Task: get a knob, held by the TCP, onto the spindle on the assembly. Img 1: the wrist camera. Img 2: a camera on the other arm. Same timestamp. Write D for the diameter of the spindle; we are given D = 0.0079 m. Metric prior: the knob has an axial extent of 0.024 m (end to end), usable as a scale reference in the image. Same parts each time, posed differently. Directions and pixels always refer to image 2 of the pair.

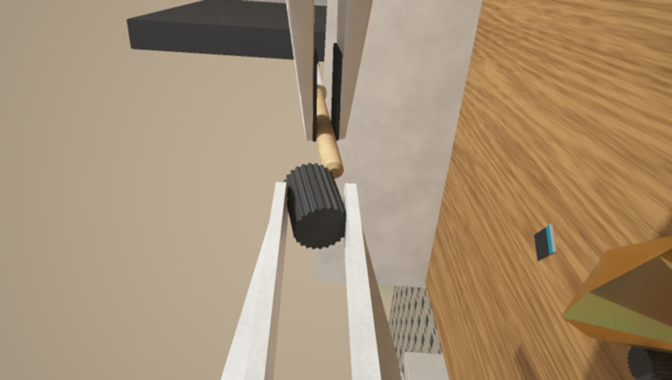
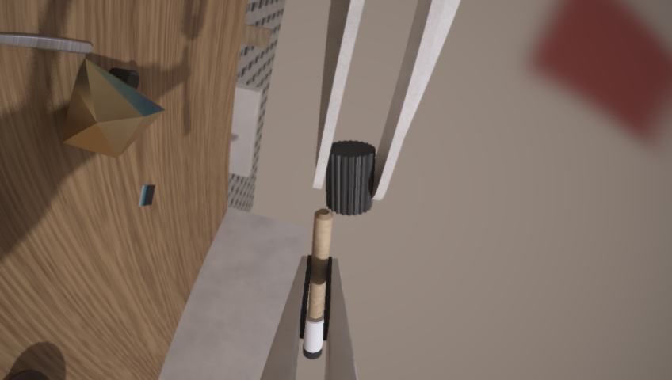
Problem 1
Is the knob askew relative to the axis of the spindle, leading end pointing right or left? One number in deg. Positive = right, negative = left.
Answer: 5.5

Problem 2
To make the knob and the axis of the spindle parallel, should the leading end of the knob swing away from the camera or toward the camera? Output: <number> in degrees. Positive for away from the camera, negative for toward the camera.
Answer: 2.5

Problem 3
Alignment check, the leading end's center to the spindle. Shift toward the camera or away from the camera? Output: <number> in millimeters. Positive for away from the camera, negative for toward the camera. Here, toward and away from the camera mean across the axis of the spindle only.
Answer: -2
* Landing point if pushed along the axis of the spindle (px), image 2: (348, 211)
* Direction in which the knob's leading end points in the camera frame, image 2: [0.00, 0.89, 0.46]

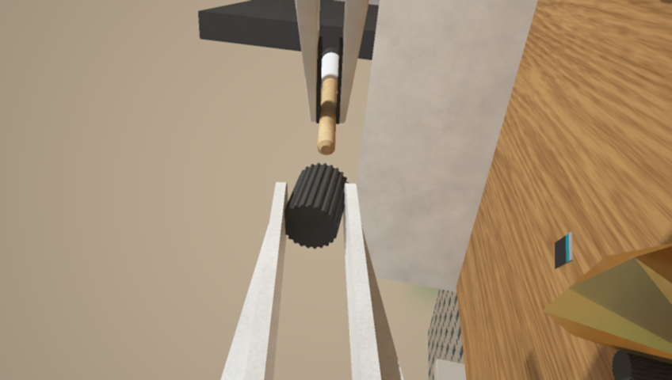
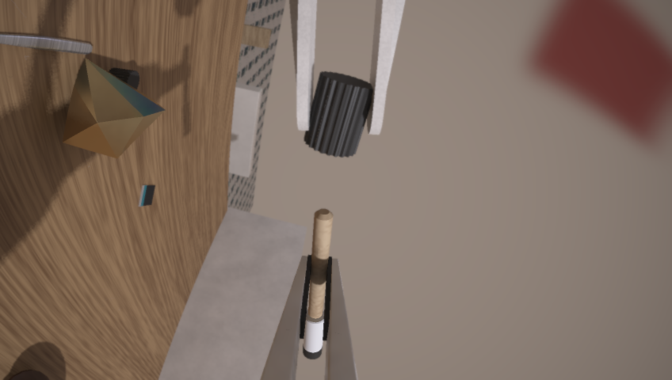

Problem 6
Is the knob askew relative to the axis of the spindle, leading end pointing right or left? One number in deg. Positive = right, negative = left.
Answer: -9.4

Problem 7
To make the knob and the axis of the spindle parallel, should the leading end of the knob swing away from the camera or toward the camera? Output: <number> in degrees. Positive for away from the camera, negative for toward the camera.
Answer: 0.2

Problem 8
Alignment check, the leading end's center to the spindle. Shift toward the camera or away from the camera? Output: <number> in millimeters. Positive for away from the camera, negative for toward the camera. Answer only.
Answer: 4
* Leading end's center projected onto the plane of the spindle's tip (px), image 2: (323, 217)
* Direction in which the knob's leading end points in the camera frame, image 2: [-0.25, 0.83, 0.49]

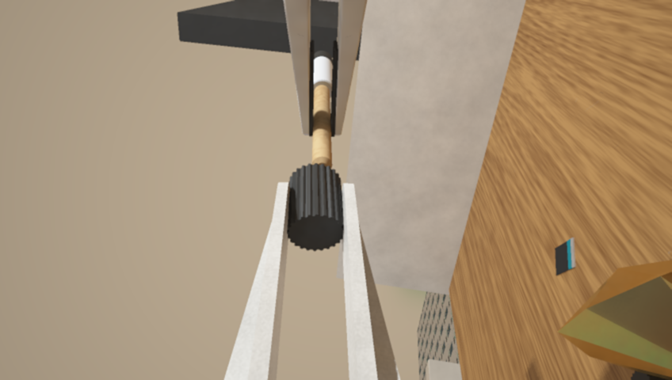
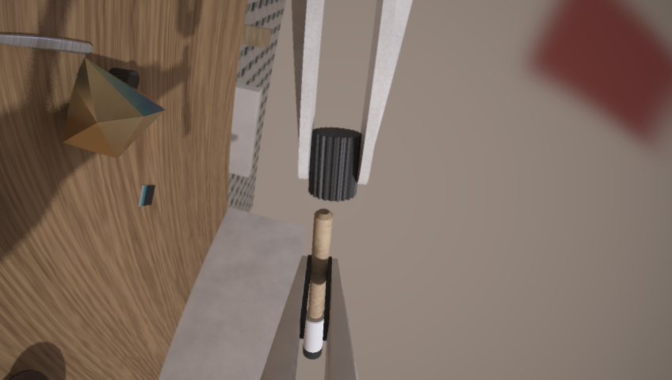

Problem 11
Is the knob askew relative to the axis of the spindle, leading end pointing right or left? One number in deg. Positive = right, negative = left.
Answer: 1.5

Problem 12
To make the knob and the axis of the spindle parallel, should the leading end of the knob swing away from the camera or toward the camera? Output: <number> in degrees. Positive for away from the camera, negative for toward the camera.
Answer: 8.1
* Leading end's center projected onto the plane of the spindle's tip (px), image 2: (330, 212)
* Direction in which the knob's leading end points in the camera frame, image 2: [-0.07, 0.92, 0.38]

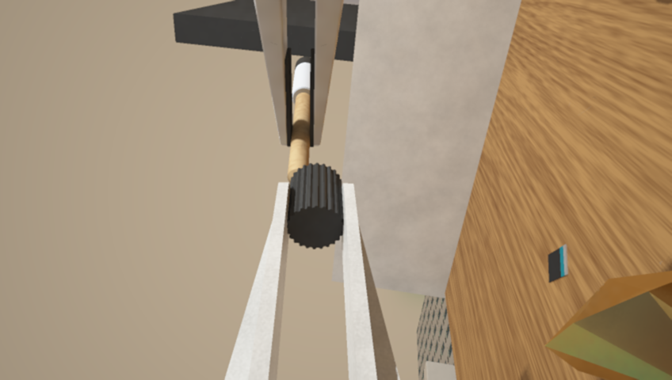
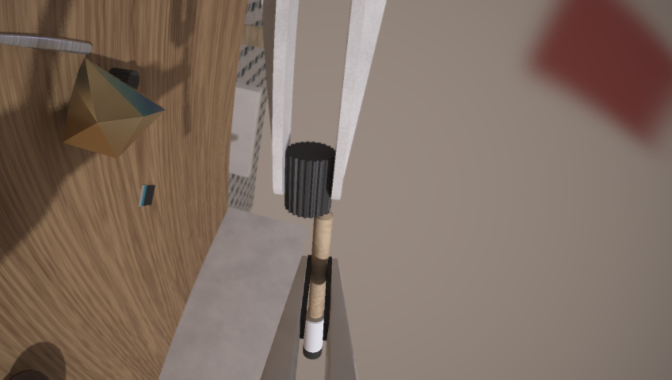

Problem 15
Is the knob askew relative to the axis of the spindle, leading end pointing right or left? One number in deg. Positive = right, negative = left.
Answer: 0.0

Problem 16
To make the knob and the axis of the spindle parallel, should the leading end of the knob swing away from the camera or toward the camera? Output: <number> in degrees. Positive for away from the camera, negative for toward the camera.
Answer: 0.2

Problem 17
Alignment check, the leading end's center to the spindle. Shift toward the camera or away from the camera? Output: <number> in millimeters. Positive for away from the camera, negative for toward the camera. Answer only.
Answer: 0
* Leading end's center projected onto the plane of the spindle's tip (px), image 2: (307, 210)
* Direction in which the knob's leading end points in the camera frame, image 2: [-0.09, 0.86, 0.50]

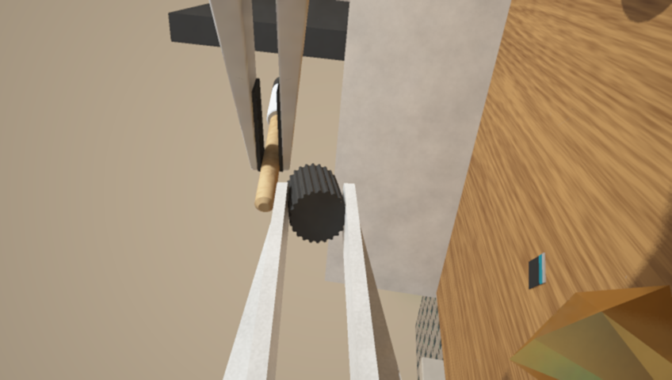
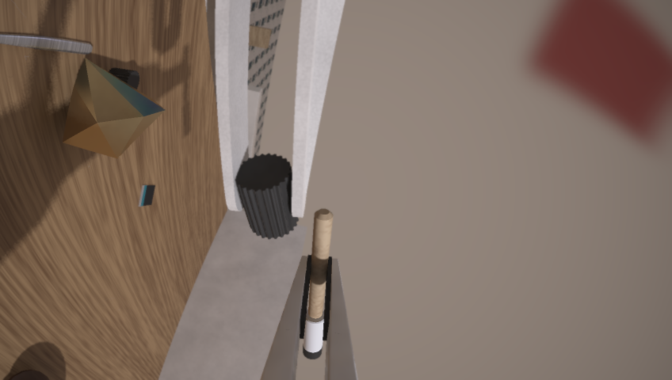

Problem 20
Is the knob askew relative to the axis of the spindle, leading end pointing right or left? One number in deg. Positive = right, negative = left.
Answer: 7.2

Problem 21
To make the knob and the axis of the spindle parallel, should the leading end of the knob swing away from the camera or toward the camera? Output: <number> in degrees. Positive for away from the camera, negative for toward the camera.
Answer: -13.2

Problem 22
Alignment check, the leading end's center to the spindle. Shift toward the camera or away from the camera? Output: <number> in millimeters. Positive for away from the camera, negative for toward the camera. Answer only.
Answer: 10
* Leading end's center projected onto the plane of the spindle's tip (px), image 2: (274, 224)
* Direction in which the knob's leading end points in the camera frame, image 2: [0.02, 0.72, 0.69]

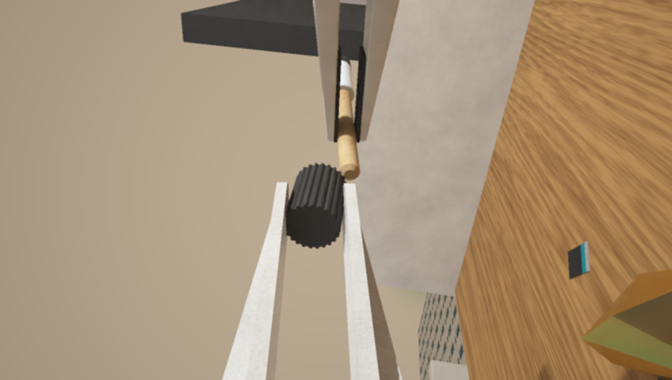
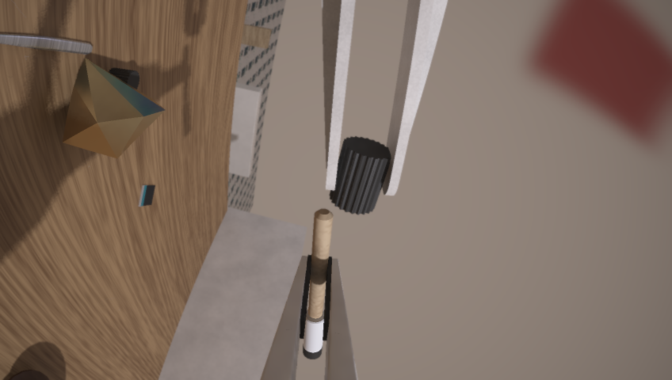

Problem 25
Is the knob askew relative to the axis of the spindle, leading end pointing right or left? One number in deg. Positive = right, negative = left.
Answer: -7.7

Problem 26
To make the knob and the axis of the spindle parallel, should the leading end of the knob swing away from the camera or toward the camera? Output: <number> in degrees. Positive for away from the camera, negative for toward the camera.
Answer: 0.0
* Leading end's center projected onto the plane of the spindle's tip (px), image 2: (350, 213)
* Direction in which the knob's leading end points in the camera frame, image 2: [-0.23, 0.84, 0.50]
